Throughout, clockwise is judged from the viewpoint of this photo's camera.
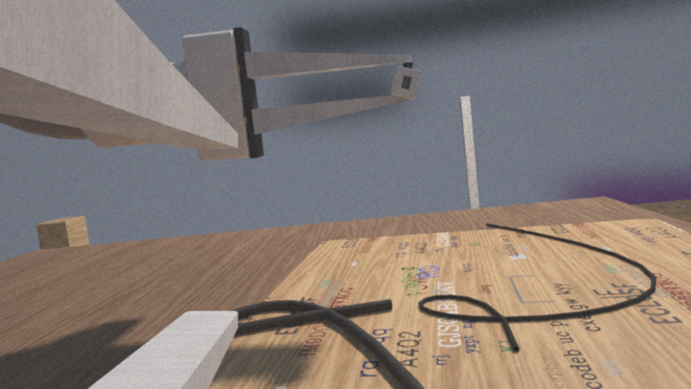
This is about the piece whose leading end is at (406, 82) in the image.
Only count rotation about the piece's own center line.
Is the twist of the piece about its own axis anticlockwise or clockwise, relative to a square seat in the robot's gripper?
clockwise
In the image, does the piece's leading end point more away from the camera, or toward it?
toward
